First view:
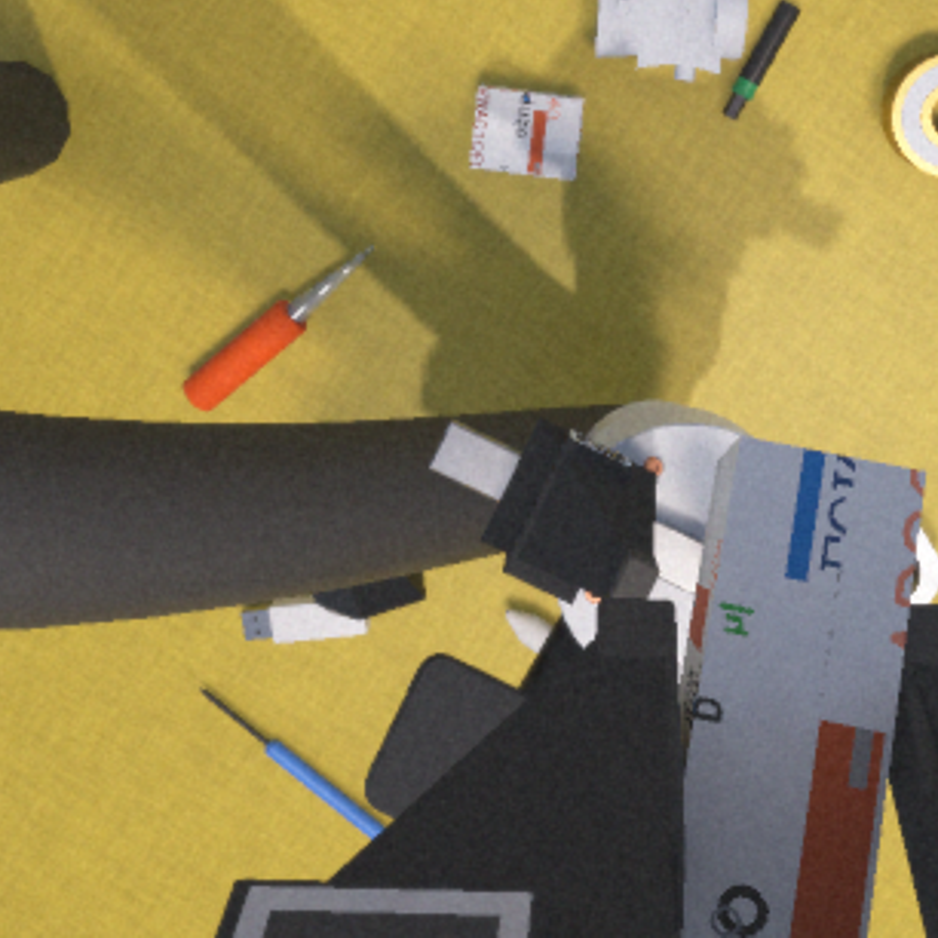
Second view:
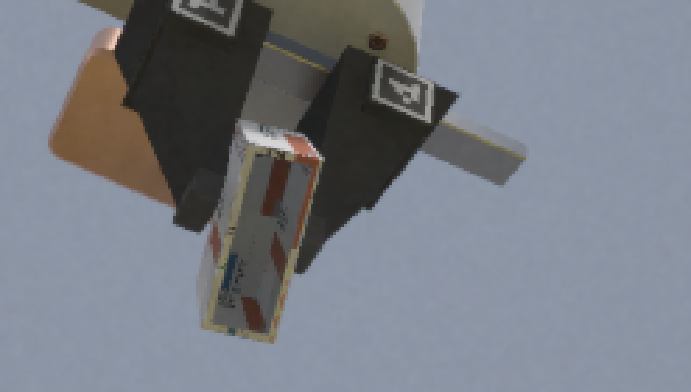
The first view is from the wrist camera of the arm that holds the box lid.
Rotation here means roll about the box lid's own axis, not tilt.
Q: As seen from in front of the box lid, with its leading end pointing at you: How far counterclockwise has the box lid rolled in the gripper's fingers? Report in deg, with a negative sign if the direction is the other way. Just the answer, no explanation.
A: 9.9
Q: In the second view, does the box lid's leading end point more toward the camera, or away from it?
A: Toward
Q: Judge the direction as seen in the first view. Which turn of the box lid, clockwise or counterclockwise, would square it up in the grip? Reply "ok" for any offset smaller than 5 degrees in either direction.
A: Counterclockwise
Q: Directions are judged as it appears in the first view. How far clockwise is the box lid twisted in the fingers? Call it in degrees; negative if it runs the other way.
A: 9.9
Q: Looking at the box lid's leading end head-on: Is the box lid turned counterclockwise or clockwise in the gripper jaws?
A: Counterclockwise
